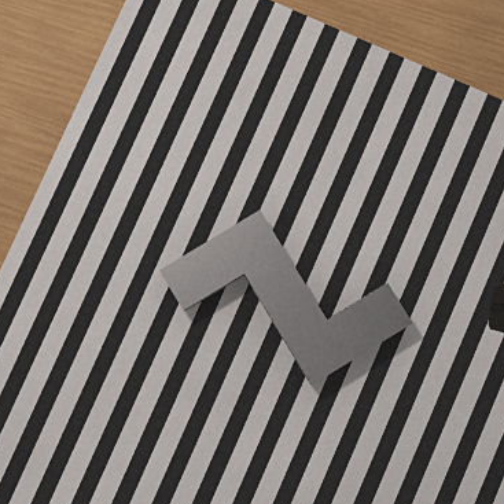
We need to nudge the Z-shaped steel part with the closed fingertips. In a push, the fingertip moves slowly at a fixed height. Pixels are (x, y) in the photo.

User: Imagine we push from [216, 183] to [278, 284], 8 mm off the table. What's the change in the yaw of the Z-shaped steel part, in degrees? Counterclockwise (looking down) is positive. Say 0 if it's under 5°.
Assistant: 0
